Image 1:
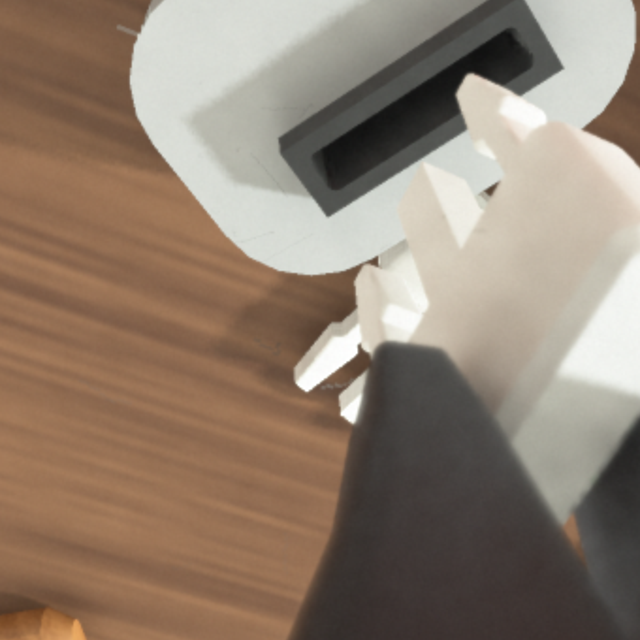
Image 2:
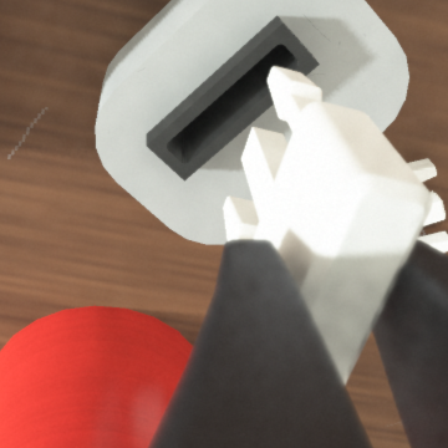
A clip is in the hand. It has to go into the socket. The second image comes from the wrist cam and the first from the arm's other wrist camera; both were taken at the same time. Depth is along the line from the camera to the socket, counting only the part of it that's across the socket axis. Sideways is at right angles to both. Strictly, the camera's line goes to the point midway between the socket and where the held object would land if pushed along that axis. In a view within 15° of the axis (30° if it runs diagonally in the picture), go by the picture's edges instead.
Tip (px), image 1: [429, 191]
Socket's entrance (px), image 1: [420, 111]
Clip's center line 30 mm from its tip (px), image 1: [519, 402]
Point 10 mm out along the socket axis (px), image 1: [438, 147]
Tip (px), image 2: [261, 144]
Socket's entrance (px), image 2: [231, 106]
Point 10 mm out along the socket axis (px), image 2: [239, 132]
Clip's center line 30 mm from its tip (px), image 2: [316, 289]
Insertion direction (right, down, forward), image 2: [-0.05, -0.42, 0.91]
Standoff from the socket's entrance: 1.73 cm
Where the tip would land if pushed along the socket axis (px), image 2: [242, 97]
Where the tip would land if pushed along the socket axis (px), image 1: [400, 122]
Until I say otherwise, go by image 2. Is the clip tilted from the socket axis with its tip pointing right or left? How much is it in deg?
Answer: 0°
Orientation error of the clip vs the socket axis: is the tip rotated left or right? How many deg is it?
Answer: 0°
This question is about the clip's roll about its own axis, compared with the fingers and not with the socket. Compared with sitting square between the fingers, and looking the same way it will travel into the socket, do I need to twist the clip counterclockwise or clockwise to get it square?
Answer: counterclockwise
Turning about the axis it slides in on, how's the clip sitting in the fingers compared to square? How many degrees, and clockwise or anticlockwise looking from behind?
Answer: 13 degrees clockwise
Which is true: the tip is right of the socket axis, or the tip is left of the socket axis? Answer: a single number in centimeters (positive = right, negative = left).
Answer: 0.21
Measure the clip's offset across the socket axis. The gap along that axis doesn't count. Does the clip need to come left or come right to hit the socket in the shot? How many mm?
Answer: Left, 2.1 mm
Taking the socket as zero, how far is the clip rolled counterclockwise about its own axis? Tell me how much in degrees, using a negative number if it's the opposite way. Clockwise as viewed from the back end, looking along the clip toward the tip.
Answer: 31
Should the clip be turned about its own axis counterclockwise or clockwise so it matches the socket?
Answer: Clockwise
